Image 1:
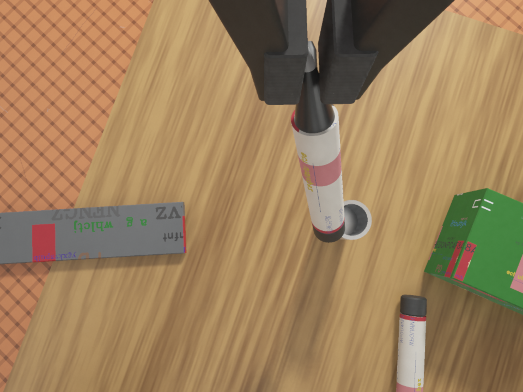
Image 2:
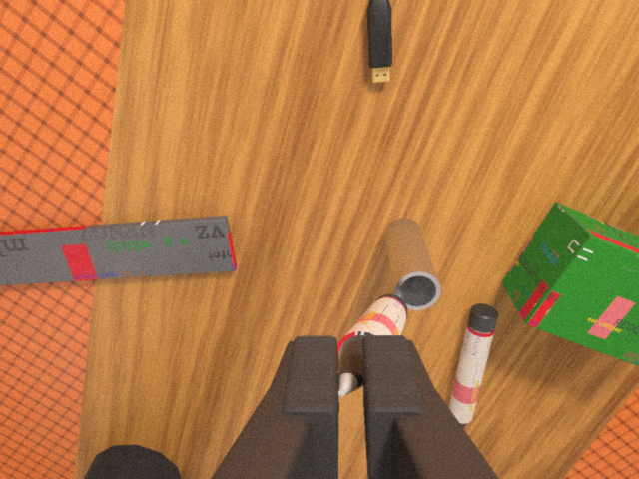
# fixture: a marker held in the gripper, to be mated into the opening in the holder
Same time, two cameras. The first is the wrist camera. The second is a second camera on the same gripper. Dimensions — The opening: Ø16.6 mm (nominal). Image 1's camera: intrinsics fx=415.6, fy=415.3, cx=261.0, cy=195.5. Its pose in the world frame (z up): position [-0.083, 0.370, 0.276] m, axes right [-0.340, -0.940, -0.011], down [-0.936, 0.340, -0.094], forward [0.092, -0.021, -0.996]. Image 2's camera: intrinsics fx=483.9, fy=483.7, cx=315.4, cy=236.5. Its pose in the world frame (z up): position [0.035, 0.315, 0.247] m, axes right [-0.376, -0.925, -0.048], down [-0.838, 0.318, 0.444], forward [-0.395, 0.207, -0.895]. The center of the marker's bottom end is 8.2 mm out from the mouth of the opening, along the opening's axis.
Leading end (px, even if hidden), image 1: (329, 229)
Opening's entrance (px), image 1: (351, 219)
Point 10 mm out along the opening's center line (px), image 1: (355, 219)
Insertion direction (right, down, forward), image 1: [0.01, 0.09, 1.00]
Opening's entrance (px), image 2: (417, 291)
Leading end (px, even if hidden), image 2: (390, 311)
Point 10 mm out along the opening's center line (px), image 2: (421, 304)
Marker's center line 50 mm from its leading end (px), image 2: (376, 334)
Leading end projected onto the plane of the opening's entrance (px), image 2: (388, 300)
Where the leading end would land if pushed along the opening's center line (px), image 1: (326, 229)
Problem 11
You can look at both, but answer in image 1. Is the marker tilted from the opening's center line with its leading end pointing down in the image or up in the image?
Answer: Down
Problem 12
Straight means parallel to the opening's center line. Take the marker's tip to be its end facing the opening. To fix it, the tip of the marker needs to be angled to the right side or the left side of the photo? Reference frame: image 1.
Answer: It needs to be angled to the left side.
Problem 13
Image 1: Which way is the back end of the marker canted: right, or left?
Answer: It's canted left.
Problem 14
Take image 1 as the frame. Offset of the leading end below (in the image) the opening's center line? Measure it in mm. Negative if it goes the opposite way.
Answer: 5.0
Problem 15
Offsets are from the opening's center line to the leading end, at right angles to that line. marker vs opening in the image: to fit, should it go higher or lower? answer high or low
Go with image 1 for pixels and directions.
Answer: high
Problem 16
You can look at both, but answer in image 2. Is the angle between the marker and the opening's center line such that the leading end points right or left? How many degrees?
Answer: Right, 5°
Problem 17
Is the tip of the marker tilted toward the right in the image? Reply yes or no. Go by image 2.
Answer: yes
